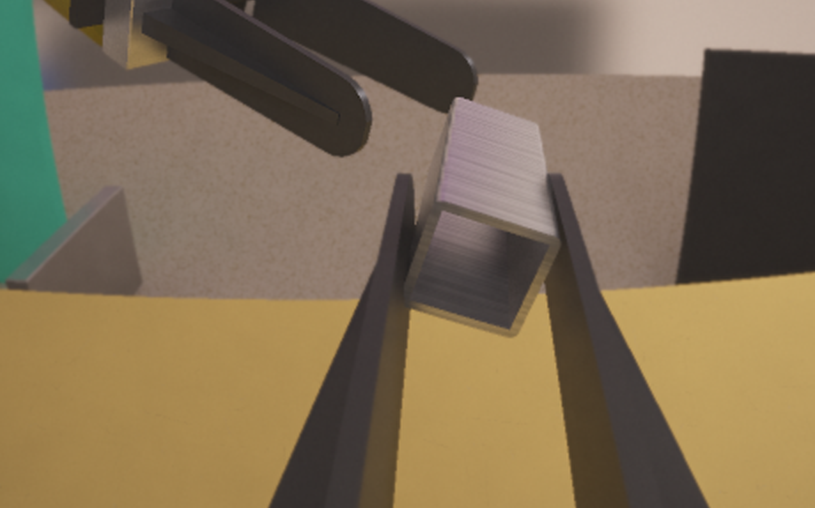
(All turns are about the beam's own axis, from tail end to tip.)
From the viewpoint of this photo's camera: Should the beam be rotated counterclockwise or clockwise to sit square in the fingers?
Counterclockwise
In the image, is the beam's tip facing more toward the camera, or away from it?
Away
